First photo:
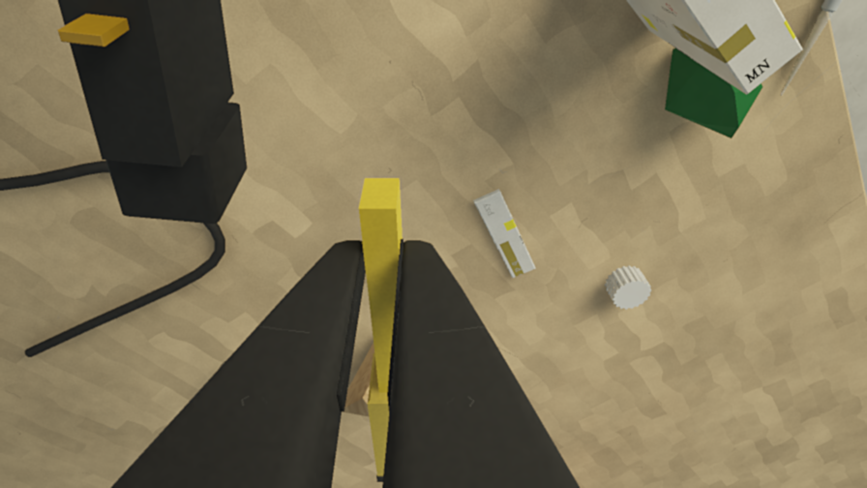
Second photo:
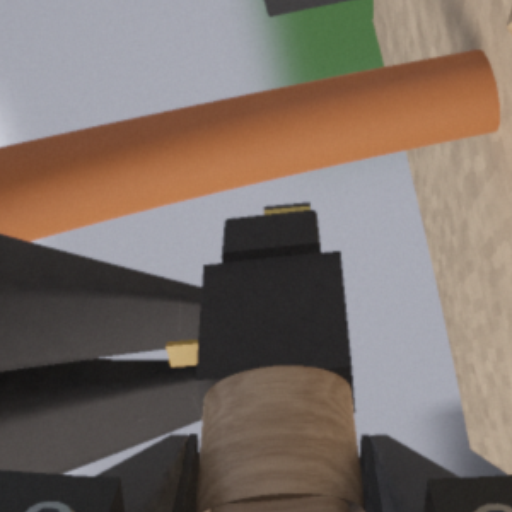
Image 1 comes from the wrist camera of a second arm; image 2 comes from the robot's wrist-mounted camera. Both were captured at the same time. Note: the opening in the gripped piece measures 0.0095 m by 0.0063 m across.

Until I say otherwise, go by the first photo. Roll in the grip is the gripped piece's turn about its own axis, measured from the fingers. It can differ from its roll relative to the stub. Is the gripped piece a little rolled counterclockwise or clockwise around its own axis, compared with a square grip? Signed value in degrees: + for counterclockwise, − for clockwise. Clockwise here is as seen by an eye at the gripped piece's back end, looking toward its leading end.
6

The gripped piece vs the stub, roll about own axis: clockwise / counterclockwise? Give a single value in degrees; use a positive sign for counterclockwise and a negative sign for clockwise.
1

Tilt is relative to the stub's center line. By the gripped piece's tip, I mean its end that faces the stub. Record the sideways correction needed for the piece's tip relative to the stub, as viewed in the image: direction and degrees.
Right, 7°

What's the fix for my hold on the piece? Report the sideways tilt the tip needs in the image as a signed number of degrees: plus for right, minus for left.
7°

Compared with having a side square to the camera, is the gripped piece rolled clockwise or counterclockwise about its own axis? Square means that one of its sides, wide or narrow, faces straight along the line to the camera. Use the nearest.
Clockwise

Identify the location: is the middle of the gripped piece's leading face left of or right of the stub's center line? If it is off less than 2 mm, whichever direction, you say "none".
Left
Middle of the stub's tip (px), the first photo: x=379, y=192
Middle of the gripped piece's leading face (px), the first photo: x=189, y=189
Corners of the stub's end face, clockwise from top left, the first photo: x=364, y=178, x=399, y=178, x=396, y=208, x=358, y=208
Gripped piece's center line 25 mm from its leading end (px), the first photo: x=159, y=37
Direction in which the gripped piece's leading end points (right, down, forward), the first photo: [-0.12, 0.77, 0.62]
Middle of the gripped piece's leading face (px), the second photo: x=274, y=245
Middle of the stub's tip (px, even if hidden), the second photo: x=292, y=375
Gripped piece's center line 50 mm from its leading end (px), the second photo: x=277, y=429
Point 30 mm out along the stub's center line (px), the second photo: x=295, y=466
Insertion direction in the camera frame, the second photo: [-0.01, -0.40, 0.91]
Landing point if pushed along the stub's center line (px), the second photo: x=274, y=243
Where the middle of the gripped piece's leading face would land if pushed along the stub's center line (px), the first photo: x=191, y=194
